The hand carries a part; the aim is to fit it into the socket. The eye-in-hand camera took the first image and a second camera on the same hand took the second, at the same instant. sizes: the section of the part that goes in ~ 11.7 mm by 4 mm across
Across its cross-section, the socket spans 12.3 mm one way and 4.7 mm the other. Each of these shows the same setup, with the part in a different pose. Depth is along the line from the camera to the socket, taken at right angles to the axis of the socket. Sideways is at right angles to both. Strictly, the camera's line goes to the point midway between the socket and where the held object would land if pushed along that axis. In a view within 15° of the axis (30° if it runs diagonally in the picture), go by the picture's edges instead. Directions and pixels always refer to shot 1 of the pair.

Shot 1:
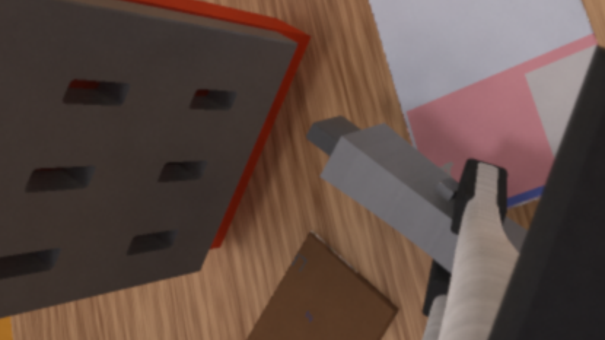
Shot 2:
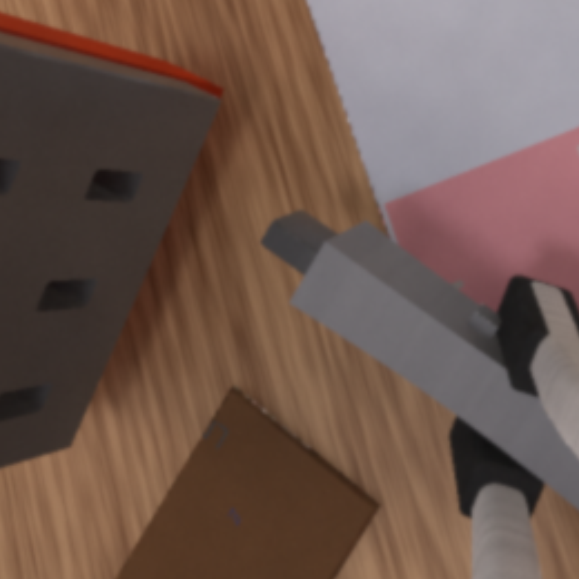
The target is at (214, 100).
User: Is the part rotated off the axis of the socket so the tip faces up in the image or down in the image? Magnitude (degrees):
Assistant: Up, 6°
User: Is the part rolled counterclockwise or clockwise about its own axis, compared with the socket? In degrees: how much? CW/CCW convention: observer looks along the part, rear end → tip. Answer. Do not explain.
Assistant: Counterclockwise, 7°
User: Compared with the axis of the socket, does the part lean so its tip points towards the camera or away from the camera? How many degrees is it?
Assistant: Towards, 9°
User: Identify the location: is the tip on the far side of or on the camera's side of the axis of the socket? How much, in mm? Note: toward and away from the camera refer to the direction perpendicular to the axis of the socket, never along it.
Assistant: Far side, 9.0 mm
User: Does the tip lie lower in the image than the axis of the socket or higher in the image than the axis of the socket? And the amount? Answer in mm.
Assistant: Higher, 7.1 mm
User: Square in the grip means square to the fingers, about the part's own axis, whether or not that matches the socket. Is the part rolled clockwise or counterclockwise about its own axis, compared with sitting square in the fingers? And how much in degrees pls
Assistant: Clockwise, 5°

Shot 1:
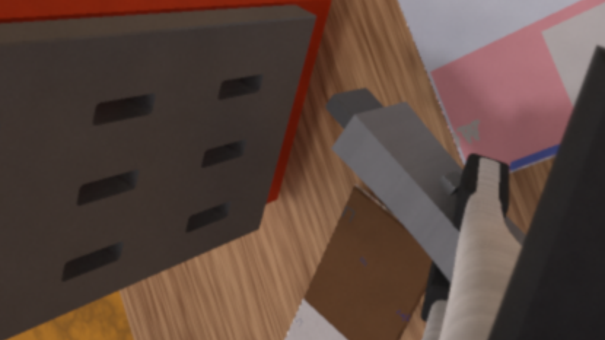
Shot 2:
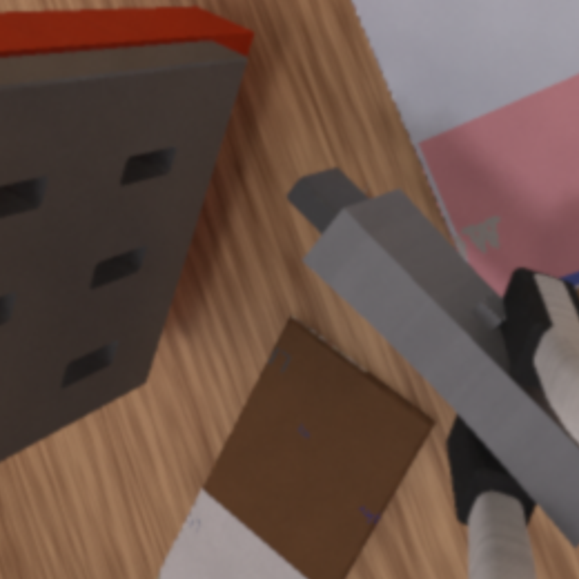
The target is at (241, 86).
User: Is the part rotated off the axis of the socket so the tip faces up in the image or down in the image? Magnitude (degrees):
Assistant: Up, 17°
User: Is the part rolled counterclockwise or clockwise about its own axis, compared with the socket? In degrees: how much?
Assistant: 0°
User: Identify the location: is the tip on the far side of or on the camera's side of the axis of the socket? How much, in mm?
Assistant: Far side, 4.9 mm
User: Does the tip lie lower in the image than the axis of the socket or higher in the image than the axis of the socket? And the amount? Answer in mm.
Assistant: Higher, 9.2 mm
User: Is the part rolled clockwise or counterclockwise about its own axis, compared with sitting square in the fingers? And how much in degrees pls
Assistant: 0°
